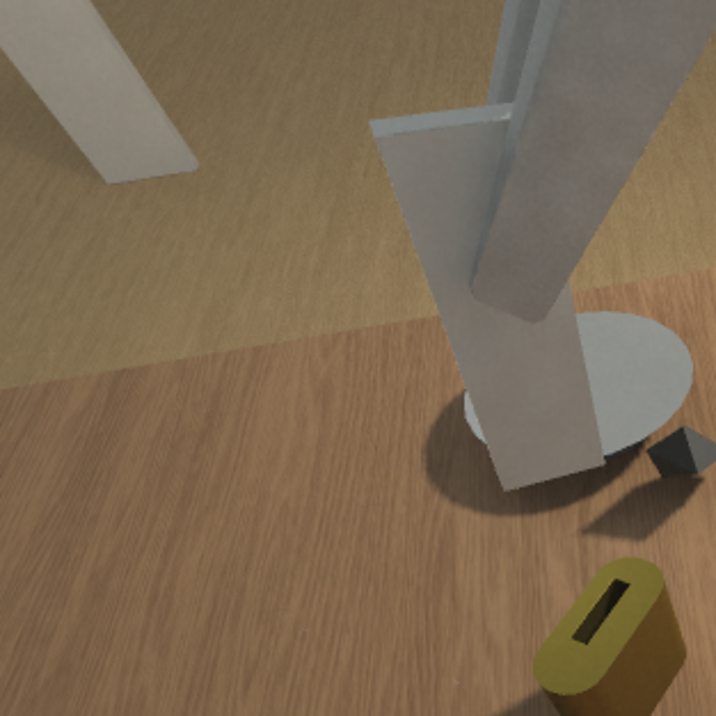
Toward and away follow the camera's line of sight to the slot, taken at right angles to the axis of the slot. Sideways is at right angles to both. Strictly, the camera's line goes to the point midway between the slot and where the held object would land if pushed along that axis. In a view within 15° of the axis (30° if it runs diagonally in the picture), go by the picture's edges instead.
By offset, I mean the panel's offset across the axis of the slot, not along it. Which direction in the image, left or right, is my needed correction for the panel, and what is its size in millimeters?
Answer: Left, 4.0 mm
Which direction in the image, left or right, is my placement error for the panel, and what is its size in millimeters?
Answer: Right, 4.0 mm
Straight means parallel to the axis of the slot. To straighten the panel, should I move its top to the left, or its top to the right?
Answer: Top to the left
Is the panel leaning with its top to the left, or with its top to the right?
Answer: Top to the right
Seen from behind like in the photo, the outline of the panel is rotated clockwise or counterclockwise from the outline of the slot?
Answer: clockwise
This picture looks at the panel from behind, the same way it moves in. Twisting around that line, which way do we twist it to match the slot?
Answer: Counterclockwise.
